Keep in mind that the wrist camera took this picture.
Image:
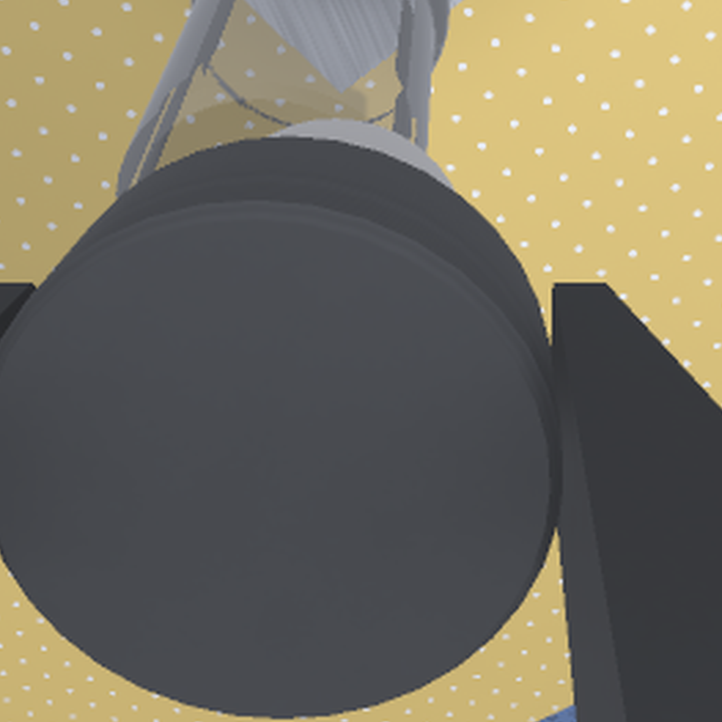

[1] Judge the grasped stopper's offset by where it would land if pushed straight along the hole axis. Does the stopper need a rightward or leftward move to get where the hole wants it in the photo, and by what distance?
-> Leftward, 8 mm
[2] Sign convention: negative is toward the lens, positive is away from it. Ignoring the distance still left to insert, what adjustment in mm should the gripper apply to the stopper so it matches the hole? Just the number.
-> 4
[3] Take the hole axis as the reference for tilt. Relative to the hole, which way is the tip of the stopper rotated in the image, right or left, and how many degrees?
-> Right, 3.6 degrees
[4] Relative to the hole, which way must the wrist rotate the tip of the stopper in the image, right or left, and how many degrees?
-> Left, 3.6 degrees
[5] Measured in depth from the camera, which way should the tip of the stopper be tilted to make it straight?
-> Toward the camera
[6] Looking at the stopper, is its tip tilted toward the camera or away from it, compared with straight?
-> away
